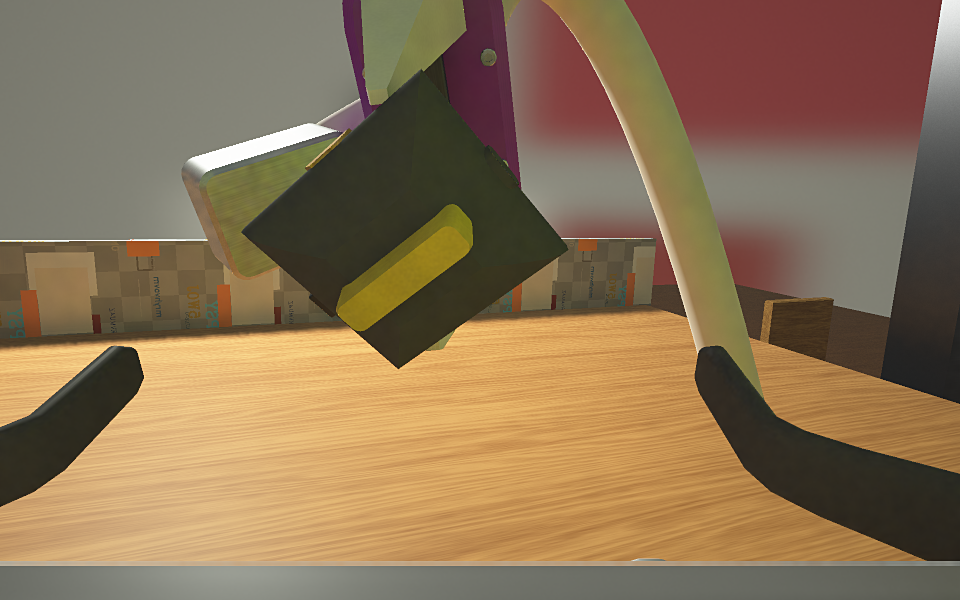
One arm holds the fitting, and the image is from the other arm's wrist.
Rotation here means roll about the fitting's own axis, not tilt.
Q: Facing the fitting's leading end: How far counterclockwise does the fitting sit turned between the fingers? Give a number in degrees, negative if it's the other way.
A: +32
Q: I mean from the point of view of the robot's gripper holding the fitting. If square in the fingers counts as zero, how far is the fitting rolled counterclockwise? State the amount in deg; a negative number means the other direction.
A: -32
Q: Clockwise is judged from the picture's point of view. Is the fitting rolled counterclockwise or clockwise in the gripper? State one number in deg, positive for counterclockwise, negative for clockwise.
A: +32
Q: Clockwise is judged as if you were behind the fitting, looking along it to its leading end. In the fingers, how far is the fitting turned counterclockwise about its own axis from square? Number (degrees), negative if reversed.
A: -32
